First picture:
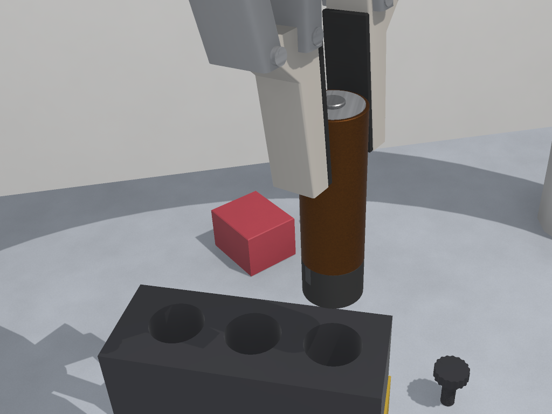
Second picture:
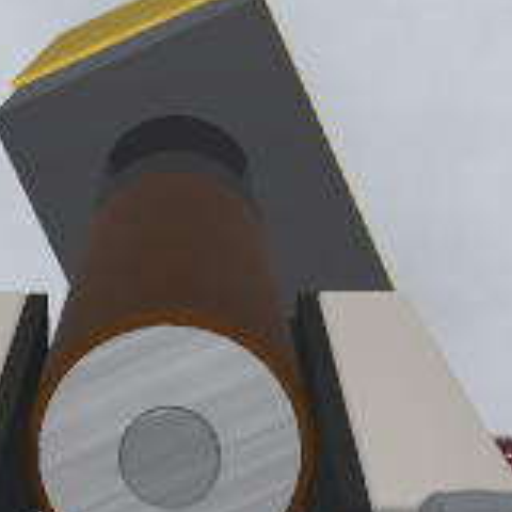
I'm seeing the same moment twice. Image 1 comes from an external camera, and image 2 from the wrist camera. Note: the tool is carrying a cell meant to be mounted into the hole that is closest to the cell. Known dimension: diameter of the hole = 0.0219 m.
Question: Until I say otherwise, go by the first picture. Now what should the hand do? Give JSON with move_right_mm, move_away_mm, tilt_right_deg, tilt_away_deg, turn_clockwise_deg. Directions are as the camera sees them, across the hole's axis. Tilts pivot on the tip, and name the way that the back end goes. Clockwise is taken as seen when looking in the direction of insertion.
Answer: {"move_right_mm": 0.1, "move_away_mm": 0.3, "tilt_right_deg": 0, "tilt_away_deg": 0, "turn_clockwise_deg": 0}
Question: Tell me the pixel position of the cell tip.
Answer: (332, 288)
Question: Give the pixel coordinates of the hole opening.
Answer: (332, 343)
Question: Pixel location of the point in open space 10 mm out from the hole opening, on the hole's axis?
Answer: (332, 324)
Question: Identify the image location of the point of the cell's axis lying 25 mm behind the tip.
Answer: (332, 230)
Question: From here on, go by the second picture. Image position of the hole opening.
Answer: (176, 194)
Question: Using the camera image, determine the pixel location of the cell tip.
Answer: (176, 237)
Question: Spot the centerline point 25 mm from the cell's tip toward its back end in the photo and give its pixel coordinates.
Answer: (175, 291)
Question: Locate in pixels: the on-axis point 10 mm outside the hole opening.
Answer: (176, 208)
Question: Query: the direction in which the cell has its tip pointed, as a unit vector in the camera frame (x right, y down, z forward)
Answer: [0.00, -0.13, 0.99]
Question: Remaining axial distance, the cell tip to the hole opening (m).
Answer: 0.0272 m
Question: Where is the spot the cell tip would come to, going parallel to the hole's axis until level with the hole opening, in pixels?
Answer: (178, 193)
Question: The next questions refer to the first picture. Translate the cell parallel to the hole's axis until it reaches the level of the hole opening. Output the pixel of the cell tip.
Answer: (332, 344)
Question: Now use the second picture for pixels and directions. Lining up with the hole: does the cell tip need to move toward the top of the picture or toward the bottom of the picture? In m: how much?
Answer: 0.0001 m down
